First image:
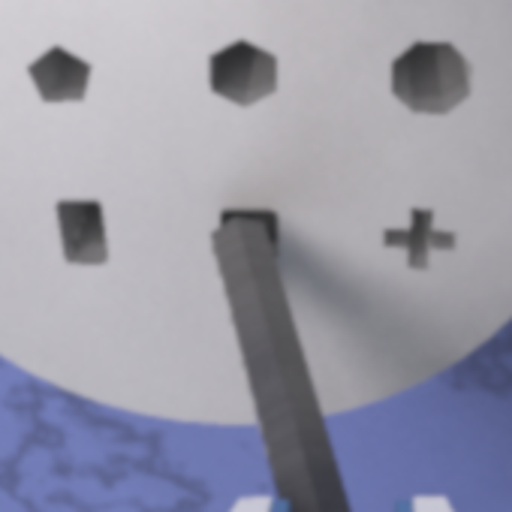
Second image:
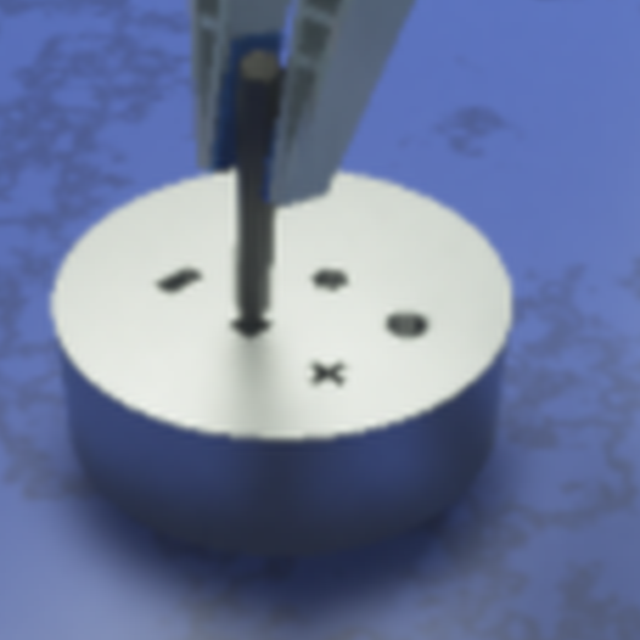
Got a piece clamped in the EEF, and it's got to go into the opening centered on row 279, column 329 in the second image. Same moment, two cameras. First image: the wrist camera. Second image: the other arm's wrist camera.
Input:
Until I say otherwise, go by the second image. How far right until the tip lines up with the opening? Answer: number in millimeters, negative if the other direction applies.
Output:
+17.5
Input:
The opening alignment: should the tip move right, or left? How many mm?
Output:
Right, 17.5 mm
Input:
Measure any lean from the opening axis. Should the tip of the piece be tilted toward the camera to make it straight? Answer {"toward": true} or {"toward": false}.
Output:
{"toward": true}
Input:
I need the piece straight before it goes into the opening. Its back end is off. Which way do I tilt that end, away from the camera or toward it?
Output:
Away from the camera.
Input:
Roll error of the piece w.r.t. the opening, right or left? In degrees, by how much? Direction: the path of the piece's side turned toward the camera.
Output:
Right, 3.2°
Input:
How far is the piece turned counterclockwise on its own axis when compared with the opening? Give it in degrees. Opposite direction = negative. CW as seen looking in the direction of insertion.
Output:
+3.2
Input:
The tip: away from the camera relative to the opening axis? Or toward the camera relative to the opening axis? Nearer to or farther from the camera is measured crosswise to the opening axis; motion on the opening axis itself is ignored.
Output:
Toward
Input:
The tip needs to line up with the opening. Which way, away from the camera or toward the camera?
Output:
Away
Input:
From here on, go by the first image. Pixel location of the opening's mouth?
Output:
(243, 73)
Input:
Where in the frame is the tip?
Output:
(237, 236)
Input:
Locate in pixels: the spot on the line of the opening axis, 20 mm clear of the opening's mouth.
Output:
(227, 148)
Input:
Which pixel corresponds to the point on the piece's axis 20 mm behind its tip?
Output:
(269, 348)
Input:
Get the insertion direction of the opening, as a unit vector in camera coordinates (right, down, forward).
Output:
[0.09, -0.70, 0.71]
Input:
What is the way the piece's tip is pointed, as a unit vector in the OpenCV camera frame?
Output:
[-0.20, -0.82, 0.53]
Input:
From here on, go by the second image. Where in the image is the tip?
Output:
(252, 306)
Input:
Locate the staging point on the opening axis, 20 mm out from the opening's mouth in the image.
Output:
(331, 206)
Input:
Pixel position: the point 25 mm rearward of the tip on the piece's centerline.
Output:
(254, 241)
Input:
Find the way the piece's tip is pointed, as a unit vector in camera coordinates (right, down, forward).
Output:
[-0.06, 0.38, 0.92]
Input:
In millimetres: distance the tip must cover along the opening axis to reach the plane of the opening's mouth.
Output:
3.3 mm
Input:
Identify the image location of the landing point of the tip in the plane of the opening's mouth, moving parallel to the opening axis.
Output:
(252, 318)
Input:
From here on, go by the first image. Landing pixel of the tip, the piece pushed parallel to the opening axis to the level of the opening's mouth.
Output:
(239, 223)
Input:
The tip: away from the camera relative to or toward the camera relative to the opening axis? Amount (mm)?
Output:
Away, 23.0 mm
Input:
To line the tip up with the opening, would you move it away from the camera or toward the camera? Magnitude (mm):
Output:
Toward, 23.0 mm
